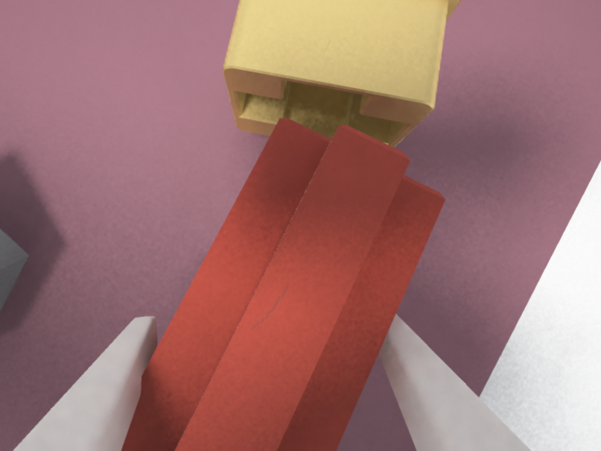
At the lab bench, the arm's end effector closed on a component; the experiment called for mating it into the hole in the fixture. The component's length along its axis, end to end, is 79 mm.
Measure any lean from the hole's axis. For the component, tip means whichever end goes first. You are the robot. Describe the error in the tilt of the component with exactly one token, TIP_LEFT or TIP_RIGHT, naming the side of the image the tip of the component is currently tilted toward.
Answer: TIP_RIGHT
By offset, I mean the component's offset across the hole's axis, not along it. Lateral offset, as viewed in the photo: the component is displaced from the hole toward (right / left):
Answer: Right
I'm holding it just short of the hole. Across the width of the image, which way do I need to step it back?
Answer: To the left.
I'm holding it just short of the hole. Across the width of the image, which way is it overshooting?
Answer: To the right.
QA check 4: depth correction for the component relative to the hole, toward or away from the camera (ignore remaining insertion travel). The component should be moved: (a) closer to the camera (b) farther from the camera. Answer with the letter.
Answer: b
